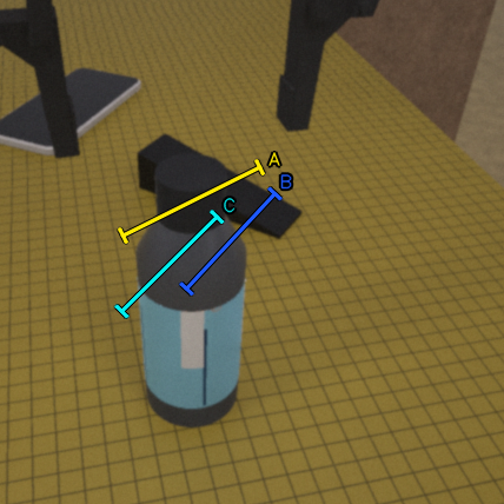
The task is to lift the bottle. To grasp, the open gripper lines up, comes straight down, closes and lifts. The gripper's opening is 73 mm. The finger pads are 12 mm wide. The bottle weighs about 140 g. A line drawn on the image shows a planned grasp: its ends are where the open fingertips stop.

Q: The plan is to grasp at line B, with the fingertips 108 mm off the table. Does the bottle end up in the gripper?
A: No
